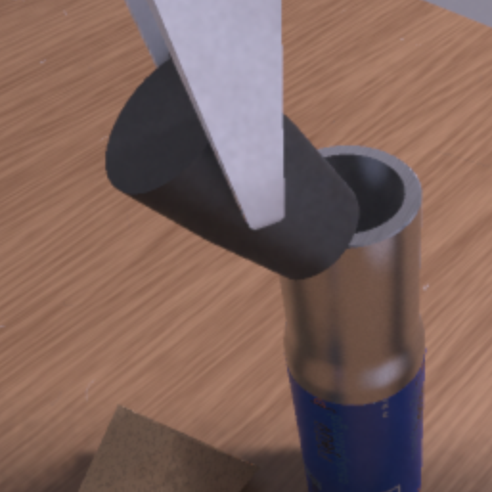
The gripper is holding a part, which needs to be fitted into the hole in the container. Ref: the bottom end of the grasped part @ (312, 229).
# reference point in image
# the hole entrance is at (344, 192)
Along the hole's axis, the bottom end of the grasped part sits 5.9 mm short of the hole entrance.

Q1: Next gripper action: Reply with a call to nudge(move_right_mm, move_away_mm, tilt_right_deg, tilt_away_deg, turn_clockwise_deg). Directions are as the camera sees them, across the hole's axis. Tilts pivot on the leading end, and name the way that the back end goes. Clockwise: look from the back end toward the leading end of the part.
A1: nudge(6.8, 16.4, 33, 10, 0)
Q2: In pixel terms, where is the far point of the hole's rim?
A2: (340, 154)
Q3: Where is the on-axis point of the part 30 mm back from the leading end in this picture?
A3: (197, 141)
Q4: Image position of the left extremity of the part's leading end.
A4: (269, 250)
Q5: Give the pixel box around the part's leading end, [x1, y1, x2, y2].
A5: [269, 180, 358, 279]
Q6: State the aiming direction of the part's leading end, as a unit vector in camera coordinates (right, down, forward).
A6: [0.51, 0.41, 0.76]
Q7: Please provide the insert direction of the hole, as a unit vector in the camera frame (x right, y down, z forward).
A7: [-0.01, 0.68, 0.73]
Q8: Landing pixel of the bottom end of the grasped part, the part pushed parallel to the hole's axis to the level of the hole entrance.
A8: (315, 251)
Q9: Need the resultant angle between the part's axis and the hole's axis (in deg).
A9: 34°
